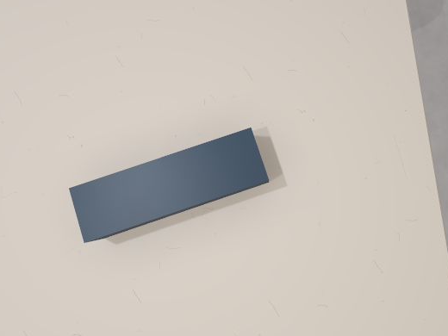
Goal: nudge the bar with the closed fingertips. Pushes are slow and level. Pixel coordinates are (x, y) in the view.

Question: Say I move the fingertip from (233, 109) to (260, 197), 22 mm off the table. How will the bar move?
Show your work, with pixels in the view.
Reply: In the view, it goes mostly down.
The center of mass is at (174, 185).
The push's line passes right of the center of mass.
Pushing down, right of the center of mass, turns it clockwise.
Answer: It slides, and turns clockwise by about 35° (seen from above).
